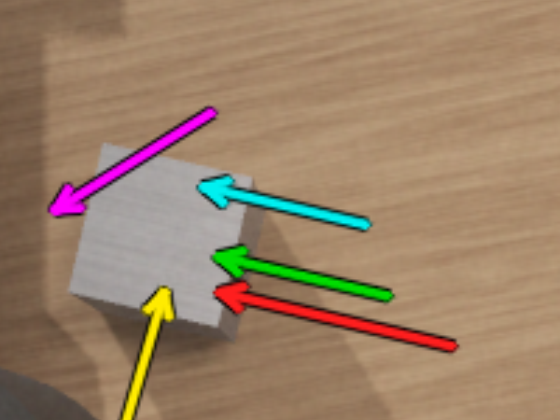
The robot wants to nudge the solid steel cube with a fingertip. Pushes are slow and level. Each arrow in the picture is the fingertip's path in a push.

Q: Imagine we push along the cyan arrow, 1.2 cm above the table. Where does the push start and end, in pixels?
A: From (365, 224) to (204, 187)

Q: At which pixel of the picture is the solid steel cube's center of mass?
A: (172, 248)

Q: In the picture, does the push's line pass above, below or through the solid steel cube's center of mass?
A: Above it

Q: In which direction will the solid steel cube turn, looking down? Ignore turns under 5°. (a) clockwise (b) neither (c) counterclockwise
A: c
